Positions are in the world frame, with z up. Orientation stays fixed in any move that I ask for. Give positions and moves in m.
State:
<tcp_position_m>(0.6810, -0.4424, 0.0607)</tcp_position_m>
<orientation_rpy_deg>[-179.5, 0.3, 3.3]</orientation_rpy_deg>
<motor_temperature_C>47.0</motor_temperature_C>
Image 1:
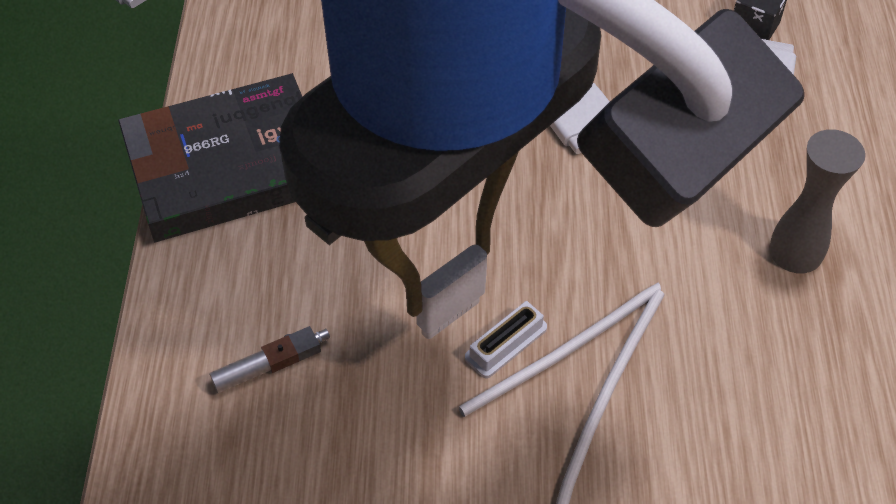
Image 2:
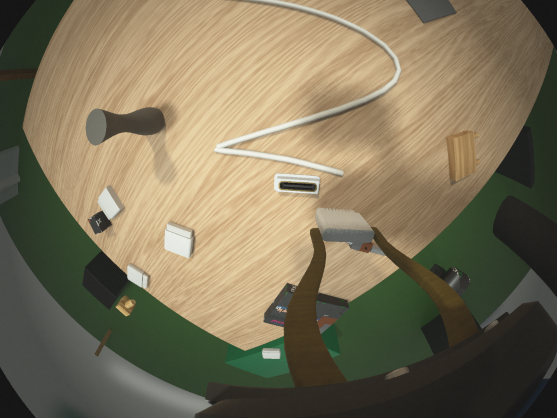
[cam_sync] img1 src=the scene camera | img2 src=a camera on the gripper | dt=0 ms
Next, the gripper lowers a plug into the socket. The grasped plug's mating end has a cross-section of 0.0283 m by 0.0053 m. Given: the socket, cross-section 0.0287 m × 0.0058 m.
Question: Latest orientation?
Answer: [-179.5, 0.3, 3.3]
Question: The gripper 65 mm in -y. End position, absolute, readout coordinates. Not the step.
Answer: (0.6810, -0.5074, 0.0607)
